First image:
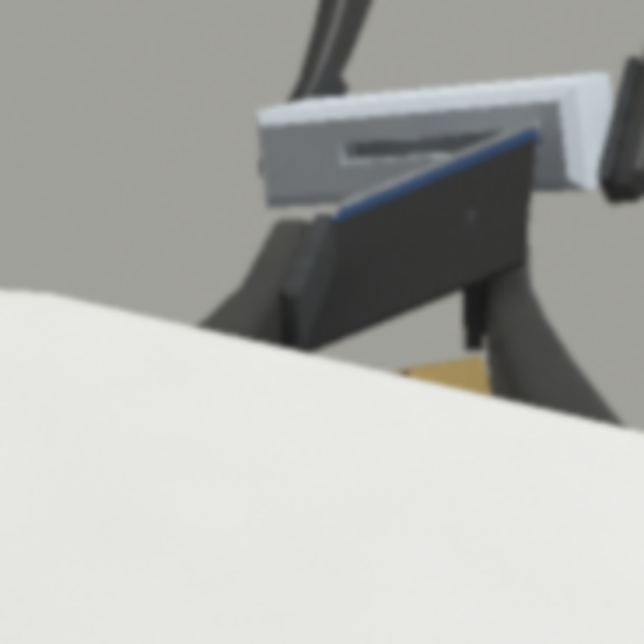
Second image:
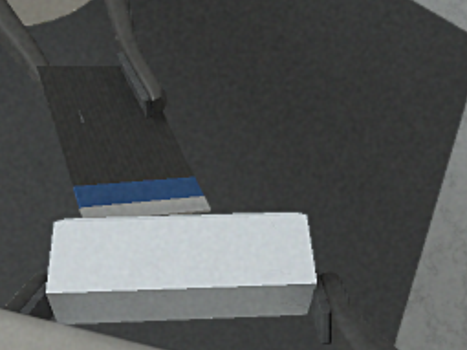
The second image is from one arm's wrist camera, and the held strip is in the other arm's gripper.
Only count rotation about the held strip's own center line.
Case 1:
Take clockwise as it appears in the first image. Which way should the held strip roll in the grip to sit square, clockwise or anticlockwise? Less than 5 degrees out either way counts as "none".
Clockwise
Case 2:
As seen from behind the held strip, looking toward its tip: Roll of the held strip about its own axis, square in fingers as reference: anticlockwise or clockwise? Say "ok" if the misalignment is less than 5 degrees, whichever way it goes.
Anticlockwise
